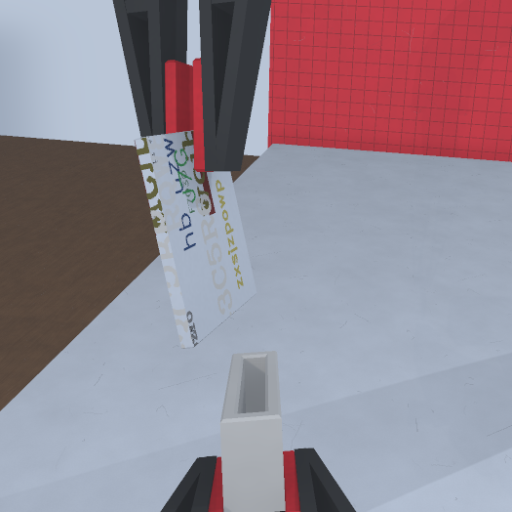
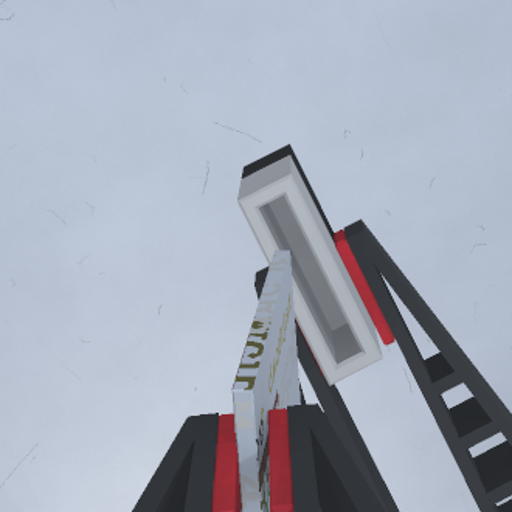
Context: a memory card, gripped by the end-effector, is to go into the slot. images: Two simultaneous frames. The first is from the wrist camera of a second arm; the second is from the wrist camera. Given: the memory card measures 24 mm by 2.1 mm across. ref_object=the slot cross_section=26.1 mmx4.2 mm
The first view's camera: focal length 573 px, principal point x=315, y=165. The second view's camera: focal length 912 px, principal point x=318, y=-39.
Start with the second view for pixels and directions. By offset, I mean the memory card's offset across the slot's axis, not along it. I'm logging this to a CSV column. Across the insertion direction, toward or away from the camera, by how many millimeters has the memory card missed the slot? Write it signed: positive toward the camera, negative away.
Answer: -3.1
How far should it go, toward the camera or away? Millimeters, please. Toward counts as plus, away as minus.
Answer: +3.1 mm
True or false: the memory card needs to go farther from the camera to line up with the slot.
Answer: False
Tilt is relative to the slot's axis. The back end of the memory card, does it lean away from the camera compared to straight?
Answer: Yes
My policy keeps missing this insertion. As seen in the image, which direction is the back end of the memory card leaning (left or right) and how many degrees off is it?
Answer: Left, 8 degrees
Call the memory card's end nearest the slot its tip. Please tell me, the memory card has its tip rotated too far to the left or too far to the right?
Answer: Too far to the right.
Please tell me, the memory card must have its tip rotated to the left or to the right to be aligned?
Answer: To the left.
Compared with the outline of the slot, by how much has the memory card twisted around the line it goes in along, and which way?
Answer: Clockwise, 23°.
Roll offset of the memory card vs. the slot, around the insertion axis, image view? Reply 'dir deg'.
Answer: cw 23
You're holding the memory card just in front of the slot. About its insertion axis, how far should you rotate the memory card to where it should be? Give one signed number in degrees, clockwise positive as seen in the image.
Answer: -23°
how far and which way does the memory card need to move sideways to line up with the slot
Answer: 3.5 mm right
